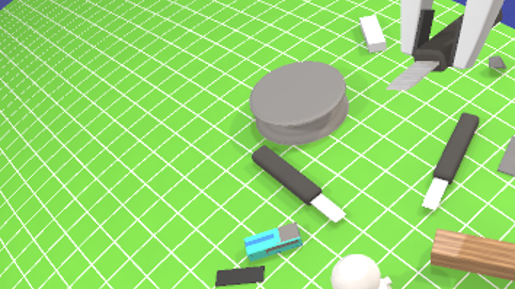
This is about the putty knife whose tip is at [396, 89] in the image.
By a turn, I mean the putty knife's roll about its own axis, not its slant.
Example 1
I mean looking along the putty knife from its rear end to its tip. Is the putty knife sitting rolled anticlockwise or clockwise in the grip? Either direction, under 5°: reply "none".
clockwise
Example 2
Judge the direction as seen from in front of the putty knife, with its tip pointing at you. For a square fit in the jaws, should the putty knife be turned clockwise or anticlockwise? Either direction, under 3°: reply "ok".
clockwise
